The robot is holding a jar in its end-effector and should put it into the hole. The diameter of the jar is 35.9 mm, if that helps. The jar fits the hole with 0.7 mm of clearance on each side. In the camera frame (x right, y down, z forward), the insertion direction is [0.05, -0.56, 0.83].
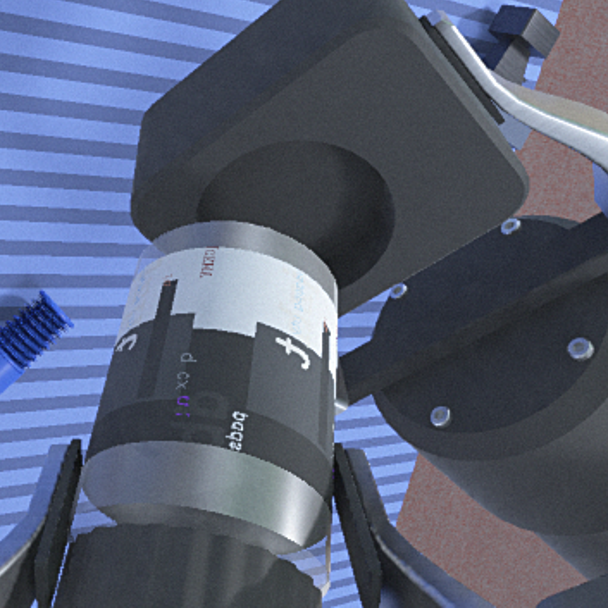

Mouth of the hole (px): (293, 226)
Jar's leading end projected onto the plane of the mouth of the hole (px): (233, 242)
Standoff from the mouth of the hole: 11.7 mm
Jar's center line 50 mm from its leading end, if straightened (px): (249, 544)

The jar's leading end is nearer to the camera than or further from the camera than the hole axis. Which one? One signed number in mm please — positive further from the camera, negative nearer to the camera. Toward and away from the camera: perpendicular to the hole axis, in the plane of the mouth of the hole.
2.5
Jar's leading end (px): (235, 282)
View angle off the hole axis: 37°

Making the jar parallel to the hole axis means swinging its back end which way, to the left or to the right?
Right

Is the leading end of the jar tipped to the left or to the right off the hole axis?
Right
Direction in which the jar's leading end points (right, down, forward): [0.18, -0.70, 0.69]

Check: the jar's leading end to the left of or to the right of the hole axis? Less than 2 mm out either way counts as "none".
Left

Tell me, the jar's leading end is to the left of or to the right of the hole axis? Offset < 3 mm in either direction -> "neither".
Left
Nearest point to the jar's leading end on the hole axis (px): (300, 265)

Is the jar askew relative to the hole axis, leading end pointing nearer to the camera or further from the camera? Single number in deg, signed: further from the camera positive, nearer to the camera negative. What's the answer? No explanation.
-10
